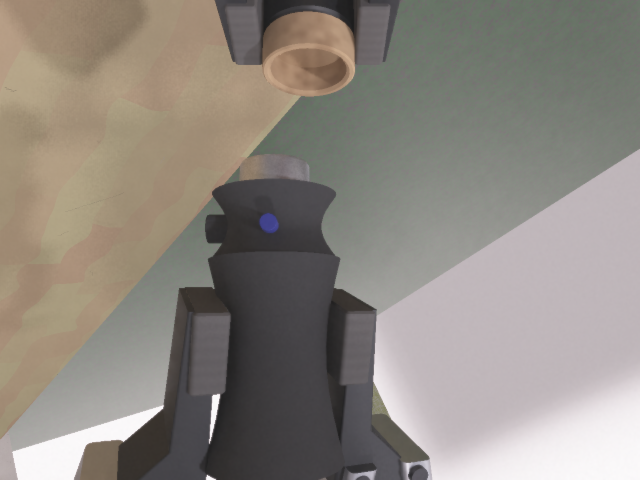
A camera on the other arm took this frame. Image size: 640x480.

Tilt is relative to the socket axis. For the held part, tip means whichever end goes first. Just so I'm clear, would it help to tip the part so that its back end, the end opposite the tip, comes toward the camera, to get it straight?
Yes

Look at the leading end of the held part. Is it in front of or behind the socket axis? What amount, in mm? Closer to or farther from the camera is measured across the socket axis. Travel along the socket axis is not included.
Behind, 1.4 mm

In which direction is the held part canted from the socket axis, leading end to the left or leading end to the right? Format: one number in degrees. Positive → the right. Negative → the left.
-1

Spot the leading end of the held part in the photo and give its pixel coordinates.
(274, 164)

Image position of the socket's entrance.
(308, 73)

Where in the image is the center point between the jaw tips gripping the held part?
(276, 298)

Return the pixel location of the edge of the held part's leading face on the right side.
(307, 164)

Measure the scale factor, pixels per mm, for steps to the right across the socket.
4.1

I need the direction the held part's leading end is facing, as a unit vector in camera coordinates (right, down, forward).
[-0.02, -0.99, 0.16]

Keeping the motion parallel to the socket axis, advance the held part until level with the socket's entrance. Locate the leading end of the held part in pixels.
(276, 75)
